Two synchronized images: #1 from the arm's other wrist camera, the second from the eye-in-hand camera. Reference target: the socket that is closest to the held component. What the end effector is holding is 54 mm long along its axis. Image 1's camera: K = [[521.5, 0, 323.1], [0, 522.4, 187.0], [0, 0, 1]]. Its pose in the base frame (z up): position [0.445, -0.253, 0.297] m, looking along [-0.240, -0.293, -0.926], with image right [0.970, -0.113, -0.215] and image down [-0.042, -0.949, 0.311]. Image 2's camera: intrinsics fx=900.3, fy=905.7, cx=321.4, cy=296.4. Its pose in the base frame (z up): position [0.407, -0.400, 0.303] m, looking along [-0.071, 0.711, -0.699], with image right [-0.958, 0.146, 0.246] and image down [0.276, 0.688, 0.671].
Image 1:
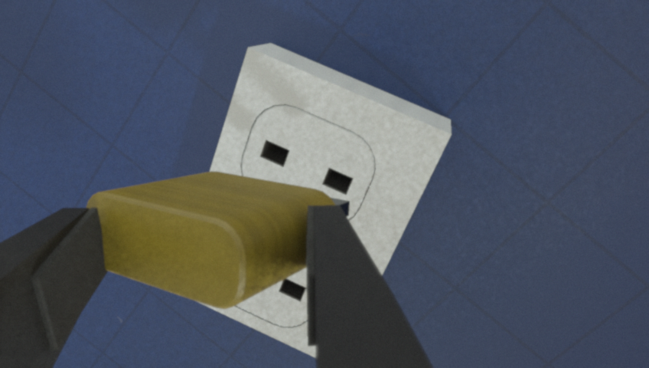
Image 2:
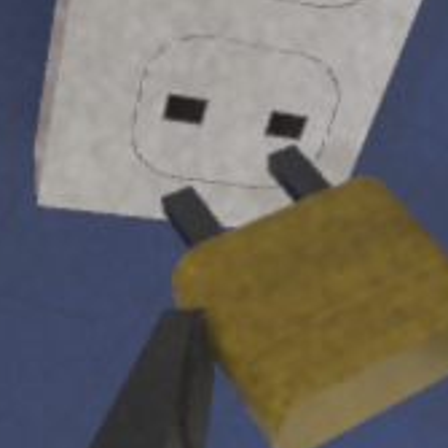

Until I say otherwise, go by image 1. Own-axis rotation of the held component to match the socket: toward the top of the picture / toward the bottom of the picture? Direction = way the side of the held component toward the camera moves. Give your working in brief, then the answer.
Across its tip, its midline runs from [304, 206] to [305, 192]
Matched to the socket, that would run from [302, 205] to [307, 193]
So it's rolled about 21° toward the top of the picture
So: down

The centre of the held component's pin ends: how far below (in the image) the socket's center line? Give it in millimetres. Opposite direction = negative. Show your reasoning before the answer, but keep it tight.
Tip at [304, 199], socket at [305, 167]
Gap along the axis ≈ 22.5 mm
Pushed straight in, it lands at [322, 175]
Its miss has a component of 7.3 px toward the bottom of the picture
Scale that way ≈ 3.02 px/mm
Offset = 7.3 / 3.02 = 2.4 mm
So: 2.4

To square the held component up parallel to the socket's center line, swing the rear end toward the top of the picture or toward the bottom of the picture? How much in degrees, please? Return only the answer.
7° down
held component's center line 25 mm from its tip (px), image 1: [248, 217]
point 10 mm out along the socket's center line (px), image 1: [297, 176]
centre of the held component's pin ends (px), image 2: [228, 175]
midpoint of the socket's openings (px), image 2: [236, 118]
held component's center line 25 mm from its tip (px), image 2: [297, 262]
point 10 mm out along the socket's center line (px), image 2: [245, 144]
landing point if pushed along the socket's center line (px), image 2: [209, 112]

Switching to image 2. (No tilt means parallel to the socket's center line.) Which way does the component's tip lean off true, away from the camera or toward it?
Toward

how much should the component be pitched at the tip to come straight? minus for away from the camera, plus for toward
-10°

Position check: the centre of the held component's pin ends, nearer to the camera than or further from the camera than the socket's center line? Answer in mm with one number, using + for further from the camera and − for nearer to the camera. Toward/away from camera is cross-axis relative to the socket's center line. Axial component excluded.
-3.2

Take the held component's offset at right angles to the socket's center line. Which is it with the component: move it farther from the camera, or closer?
Move it farther from the camera, 3.2 mm.

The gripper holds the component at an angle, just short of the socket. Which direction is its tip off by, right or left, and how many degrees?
Left, 16 degrees

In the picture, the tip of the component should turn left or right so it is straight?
right
